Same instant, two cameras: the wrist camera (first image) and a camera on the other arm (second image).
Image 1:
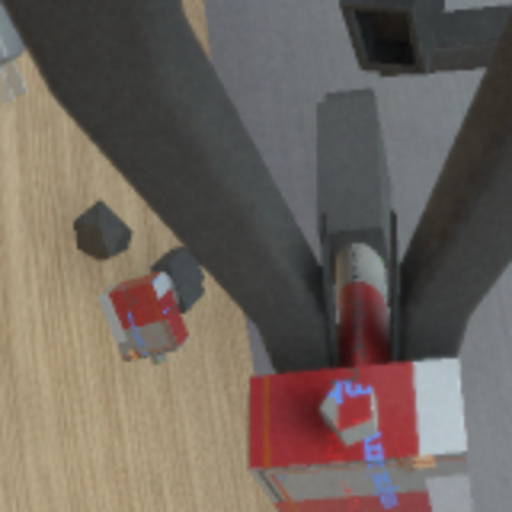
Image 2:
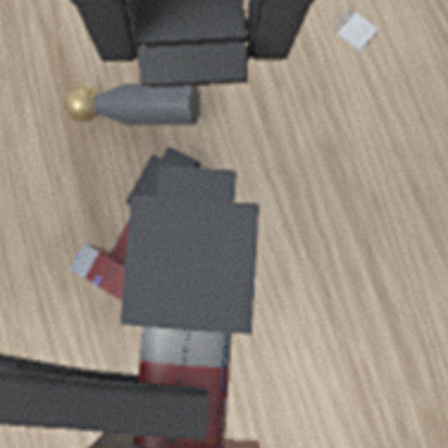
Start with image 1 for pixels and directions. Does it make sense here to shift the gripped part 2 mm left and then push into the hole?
No. That move goes the wrong way. Tilt the gripped part's back end 13° left and 10° to the far side, pivoting on its leading end. Twist it 3° counterclockwise, as seen from its back end. Shift the gripped part 2 mm right. Then guide it straight in.
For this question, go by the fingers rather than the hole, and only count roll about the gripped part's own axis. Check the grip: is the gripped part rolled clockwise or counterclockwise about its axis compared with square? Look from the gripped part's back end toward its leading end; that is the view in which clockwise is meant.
counterclockwise
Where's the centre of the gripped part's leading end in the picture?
(354, 117)
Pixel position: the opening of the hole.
(384, 41)
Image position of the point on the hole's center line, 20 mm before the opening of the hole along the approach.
(364, 114)
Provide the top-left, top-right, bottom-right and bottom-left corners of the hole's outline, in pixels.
(352, 12), (402, 16), (414, 69), (368, 65)
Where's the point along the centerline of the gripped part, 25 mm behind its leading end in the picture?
(358, 213)
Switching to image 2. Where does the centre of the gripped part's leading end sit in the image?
(198, 171)
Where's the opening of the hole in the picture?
(196, 84)
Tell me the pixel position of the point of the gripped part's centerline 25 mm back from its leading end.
(191, 273)
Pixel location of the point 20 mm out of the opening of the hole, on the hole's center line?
(200, 167)
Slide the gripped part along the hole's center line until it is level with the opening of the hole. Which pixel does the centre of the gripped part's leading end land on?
(194, 85)
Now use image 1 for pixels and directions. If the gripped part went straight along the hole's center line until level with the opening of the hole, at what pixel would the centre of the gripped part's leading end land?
(376, 39)
